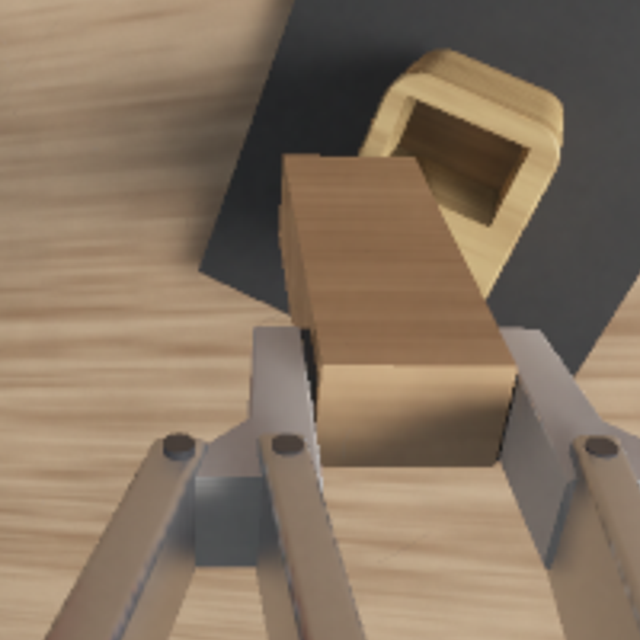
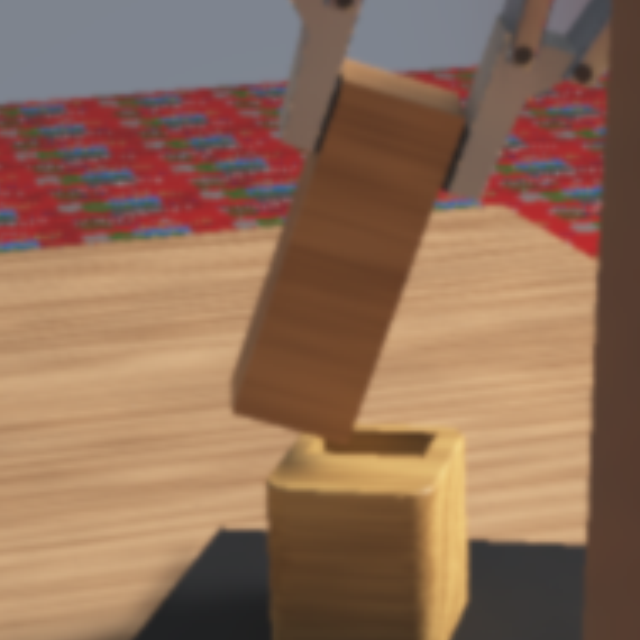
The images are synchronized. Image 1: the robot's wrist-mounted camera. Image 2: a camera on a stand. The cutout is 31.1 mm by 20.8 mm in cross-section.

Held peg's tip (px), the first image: (345, 197)
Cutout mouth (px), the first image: (449, 162)
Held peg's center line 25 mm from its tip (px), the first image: (359, 243)
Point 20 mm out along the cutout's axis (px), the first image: (438, 182)
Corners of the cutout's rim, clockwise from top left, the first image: (407, 94), (531, 148), (489, 228), (372, 175)
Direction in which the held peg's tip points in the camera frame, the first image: [-0.02, -0.56, 0.83]
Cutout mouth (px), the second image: (372, 442)
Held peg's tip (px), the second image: (288, 413)
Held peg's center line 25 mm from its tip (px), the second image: (318, 325)
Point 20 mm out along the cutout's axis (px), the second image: (369, 368)
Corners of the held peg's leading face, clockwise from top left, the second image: (230, 381), (342, 412), (347, 445), (231, 413)
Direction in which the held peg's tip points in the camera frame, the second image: [-0.32, 0.85, 0.41]
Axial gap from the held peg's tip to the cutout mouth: 11.8 mm
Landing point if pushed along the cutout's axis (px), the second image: (290, 457)
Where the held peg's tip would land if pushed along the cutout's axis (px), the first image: (355, 185)
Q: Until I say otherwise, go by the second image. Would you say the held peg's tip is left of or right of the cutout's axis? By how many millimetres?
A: 21.3 mm left
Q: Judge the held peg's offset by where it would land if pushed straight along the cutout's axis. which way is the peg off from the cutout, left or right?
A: left
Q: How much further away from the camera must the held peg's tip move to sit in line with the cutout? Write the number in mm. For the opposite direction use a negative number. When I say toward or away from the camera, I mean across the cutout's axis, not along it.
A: 9.6
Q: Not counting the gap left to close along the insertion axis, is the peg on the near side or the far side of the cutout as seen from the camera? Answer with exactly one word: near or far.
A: near
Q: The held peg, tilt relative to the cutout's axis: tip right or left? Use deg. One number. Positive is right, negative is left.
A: -20
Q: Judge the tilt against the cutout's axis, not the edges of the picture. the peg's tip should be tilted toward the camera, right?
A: yes
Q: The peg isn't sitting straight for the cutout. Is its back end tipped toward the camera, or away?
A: Toward
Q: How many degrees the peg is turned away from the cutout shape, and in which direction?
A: 17° counterclockwise
